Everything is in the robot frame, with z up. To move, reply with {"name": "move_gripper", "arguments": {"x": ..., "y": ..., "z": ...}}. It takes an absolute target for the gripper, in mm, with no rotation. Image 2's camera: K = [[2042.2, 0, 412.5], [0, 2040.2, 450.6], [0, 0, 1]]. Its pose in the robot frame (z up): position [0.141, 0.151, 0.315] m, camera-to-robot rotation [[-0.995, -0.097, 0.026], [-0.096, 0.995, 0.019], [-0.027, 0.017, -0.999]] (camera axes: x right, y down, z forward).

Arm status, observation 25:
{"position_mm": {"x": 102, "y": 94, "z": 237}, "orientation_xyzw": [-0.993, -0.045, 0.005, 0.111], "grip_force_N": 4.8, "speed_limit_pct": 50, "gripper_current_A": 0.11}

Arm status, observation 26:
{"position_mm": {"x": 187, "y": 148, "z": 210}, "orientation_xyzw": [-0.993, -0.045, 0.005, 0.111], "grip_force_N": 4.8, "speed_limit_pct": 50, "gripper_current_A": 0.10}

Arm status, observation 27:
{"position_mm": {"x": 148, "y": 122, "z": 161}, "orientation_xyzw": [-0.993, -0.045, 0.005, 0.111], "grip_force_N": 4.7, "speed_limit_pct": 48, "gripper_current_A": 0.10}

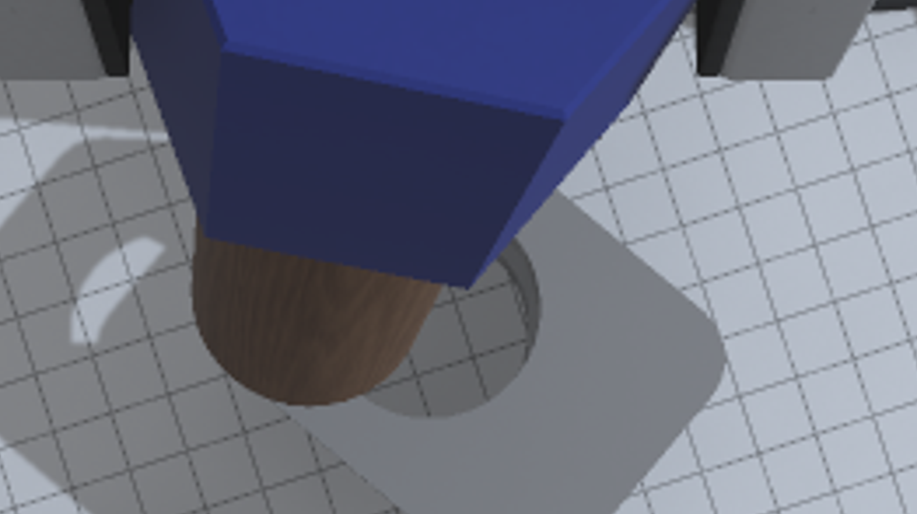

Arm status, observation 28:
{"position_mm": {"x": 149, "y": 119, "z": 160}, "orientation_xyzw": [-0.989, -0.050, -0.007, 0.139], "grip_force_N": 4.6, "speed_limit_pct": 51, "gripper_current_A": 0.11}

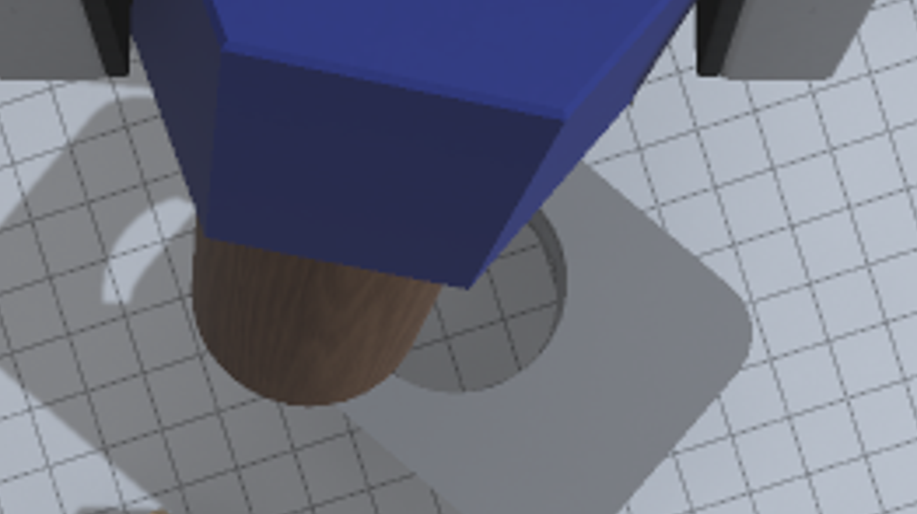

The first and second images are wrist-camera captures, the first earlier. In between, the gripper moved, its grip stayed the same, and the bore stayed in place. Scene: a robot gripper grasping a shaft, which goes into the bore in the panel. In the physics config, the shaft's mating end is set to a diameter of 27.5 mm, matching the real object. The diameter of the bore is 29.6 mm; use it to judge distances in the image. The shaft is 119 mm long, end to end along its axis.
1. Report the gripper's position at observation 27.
{"x": 148, "y": 122, "z": 161}

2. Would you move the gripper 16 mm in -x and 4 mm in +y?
{"name": "move_gripper", "arguments": {"x": 133, "y": 123, "z": 160}}
